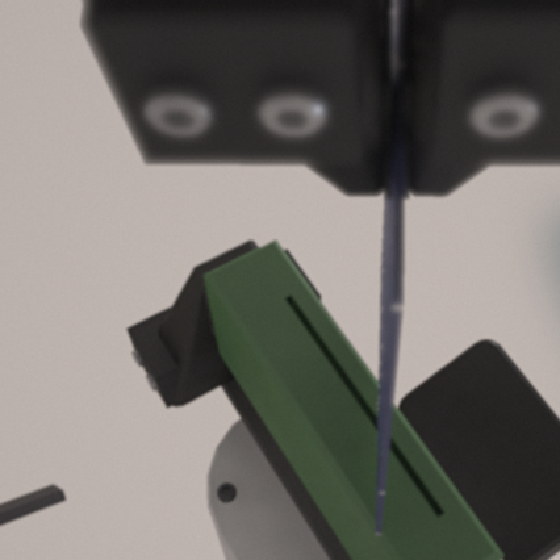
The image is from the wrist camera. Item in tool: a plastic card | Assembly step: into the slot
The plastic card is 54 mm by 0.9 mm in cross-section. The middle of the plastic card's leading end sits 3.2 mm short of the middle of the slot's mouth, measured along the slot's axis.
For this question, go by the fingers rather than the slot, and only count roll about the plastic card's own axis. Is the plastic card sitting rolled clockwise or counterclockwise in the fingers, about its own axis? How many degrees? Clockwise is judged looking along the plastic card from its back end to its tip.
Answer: 0°
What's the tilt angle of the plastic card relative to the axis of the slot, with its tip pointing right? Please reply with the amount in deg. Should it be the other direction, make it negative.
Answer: 2
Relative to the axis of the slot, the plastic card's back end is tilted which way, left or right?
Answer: left
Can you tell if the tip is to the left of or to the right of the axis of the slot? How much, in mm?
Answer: right, 3.9 mm
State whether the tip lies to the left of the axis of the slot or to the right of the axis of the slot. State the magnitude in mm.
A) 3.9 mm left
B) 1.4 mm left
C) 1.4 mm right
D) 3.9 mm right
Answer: D
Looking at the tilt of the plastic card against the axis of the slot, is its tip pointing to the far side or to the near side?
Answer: far side
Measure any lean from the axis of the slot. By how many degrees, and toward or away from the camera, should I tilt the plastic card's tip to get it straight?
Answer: 3 degrees, toward the camera.
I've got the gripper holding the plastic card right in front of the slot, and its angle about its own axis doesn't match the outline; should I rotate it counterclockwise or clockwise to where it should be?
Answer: Rotate it 34° counterclockwise.
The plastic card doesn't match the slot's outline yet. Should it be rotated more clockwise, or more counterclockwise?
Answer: It should be rotated more counterclockwise.
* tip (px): (380, 394)
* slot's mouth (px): (359, 399)
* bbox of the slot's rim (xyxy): [286, 297, 442, 514]
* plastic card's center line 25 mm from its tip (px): (384, 335)
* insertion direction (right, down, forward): [-0.03, 0.48, 0.88]
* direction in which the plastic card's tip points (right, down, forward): [0.00, 0.43, 0.90]
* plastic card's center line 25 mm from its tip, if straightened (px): (389, 329)
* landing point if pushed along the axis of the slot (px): (379, 401)
